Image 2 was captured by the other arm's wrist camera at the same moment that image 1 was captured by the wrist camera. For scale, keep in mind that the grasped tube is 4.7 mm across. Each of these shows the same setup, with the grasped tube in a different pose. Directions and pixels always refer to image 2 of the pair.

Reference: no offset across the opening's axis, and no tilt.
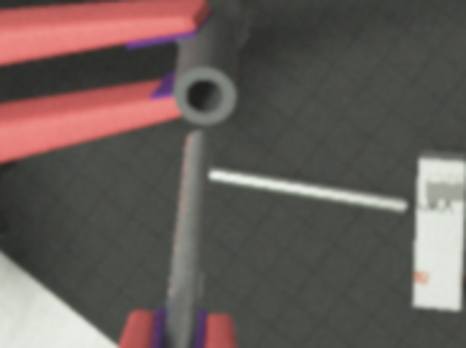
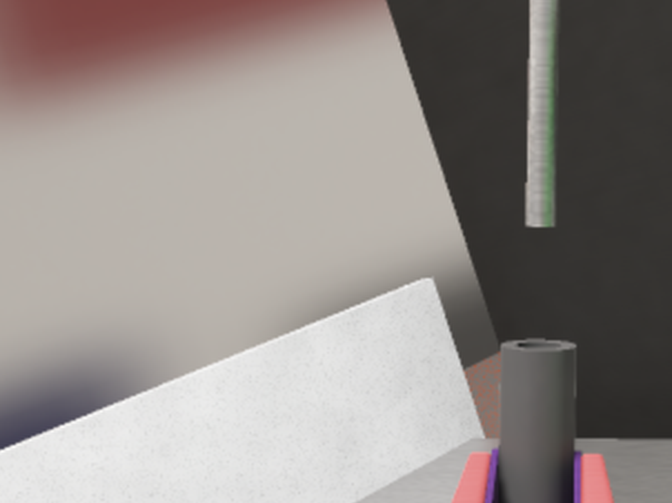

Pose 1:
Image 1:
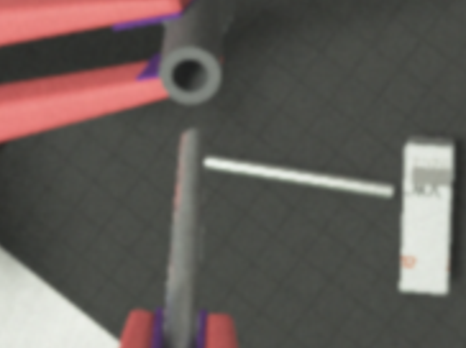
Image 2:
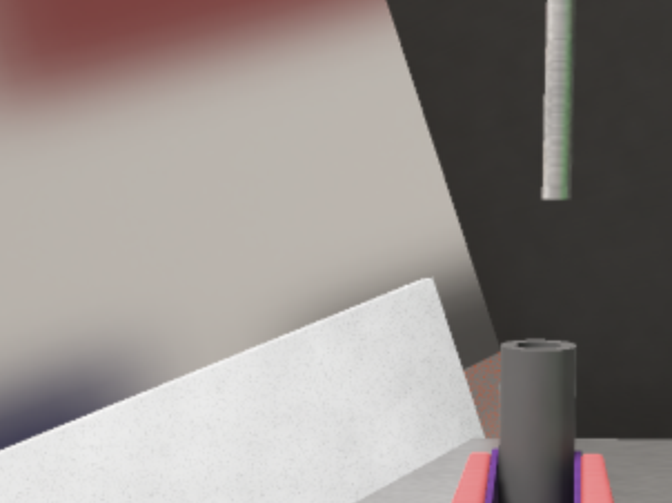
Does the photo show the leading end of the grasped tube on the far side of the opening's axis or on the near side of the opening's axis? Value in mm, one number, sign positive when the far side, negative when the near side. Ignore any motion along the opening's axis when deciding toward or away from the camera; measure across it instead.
1.0
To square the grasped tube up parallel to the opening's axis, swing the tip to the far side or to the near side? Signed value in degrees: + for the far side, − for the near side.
0
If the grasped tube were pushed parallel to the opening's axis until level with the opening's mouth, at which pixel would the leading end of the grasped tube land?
x=554, y=344

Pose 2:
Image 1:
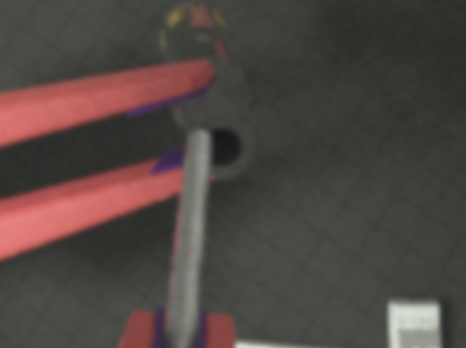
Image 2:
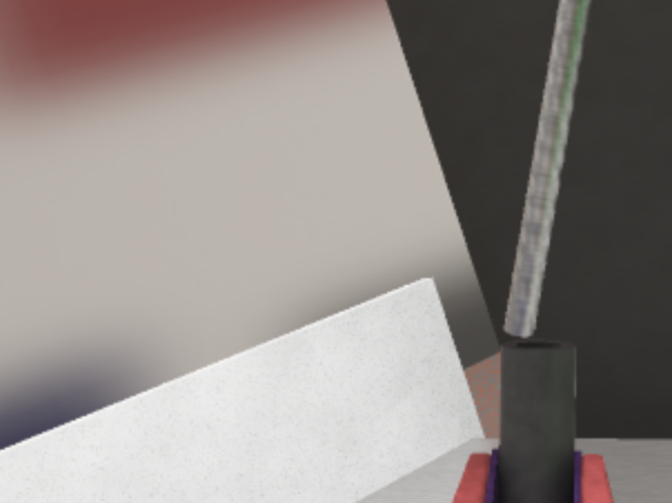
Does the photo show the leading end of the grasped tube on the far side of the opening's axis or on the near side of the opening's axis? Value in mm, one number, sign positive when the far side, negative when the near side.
-3.1
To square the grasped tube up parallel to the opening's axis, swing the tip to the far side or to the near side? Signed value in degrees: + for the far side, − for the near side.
-10
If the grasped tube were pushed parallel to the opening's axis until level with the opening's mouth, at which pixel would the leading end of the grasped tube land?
x=518, y=347
